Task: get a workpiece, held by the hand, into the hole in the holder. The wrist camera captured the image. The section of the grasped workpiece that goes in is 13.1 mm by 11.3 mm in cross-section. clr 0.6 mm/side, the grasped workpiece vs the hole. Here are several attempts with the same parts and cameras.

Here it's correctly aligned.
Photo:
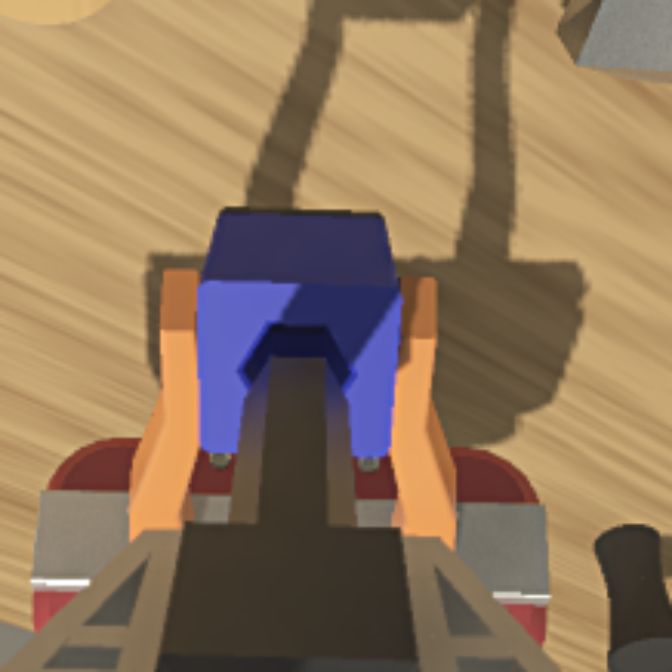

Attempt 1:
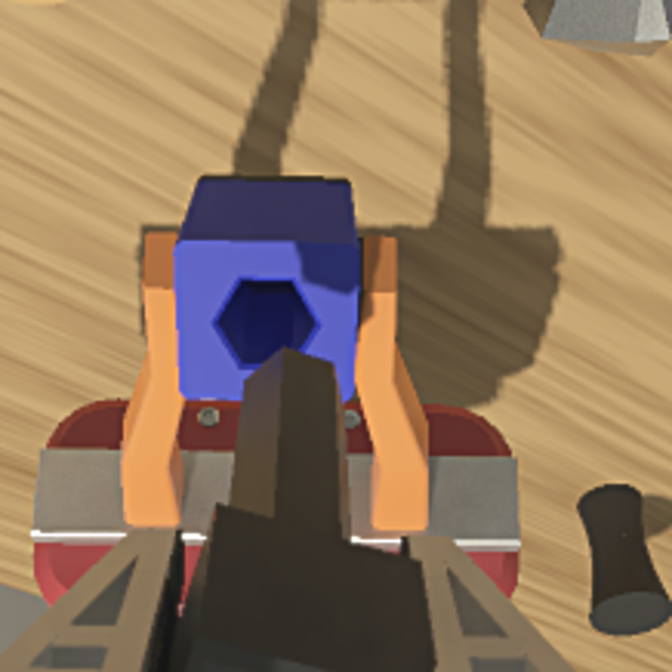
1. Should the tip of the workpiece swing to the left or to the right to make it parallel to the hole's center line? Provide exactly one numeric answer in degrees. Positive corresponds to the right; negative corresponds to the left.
0
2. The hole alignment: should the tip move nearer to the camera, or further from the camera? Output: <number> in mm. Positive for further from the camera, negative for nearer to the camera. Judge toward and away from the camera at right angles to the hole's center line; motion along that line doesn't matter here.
1
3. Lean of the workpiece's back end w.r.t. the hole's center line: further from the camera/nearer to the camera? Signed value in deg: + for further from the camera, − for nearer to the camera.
0
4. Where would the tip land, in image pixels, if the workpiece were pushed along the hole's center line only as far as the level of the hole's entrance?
[297, 319]
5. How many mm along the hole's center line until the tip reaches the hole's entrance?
27 mm
